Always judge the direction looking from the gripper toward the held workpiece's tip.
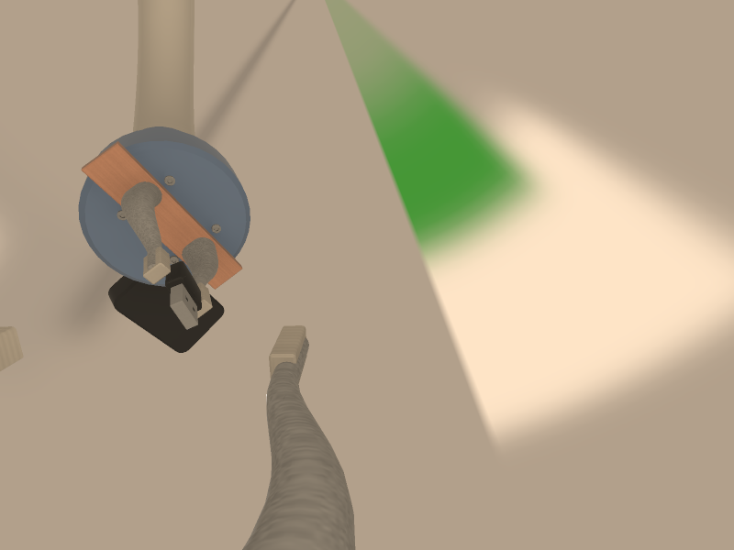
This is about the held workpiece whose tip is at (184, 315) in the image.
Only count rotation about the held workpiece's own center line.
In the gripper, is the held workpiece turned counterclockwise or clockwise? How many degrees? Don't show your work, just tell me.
counterclockwise, 15°
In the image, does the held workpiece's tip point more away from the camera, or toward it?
toward
